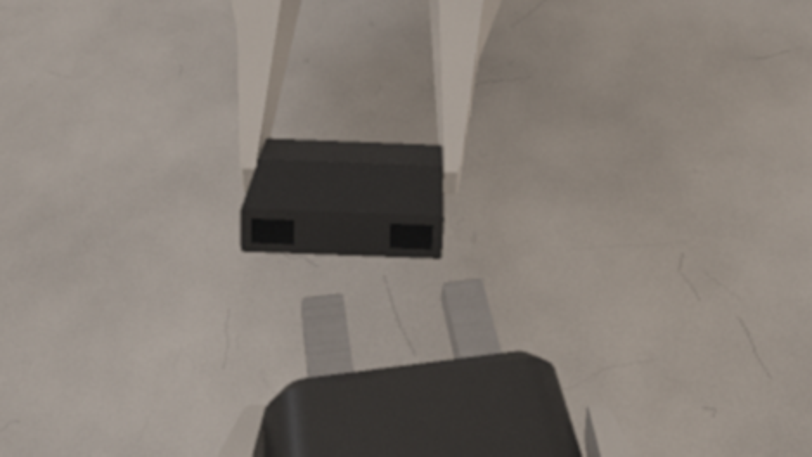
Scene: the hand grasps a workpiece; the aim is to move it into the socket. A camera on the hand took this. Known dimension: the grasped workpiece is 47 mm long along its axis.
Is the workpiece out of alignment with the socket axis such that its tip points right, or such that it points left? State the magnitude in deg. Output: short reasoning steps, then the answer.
Tip at (392, 293)
20 mm back along its center line: (414, 416)
If it were straight, that would be at (387, 383)
The difference has a component of 32.3 px right
At about 7.23 px/mm, that's 32.3 / 7.23 = 4.5 mm
Its rear end leans asin(4.5 / 20) = 13° that way, so its tip points left
Final answer: Left, 13°
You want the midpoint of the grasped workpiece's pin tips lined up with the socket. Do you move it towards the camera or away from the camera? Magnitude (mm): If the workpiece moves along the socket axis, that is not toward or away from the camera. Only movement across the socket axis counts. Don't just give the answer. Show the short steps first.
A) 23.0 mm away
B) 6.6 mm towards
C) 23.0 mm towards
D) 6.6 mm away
Tip at (392, 293), socket at (342, 234)
Gap along the axis ≈ 4.9 mm
Pushed straight in, it lands at (393, 274)
Its miss has a component of 35.6 px away from the camera
Scale that way ≈ 5.4 px/mm
Offset = 35.6 / 5.4 = 6.6 mm
Final answer: B
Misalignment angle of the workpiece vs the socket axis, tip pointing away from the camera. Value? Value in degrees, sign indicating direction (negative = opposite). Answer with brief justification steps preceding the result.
If it were straight, the workpiece would be seen about 36° from end-on
It's seen about 57° from end-on
Its rear end leans 57 - 36 = 21° away from the camera, so its tip points towards the camera
Final answer: -21
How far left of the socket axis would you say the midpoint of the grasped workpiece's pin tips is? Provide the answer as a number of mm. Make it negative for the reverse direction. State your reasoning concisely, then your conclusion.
Tip at (392, 293), socket at (342, 234)
Gap along the axis ≈ 4.9 mm
Pushed straight in, it lands at (393, 274)
Its miss has a component of 55.2 px right
Scale that way ≈ 6.25 px/mm
Offset = 55.2 / 6.25 = 8.8 mm
Final answer: -8.8
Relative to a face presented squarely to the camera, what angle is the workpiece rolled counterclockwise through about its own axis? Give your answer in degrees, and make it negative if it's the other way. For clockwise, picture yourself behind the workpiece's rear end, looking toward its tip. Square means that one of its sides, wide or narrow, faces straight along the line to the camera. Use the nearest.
-11
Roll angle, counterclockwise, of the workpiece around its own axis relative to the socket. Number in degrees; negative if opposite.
-1
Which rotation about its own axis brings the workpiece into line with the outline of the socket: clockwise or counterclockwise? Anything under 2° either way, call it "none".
none
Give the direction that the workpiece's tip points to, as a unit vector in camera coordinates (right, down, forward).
[-0.20, -0.62, 0.76]
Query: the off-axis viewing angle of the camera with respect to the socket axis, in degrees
33°
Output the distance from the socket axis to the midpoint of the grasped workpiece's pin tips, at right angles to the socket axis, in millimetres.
11.0 mm
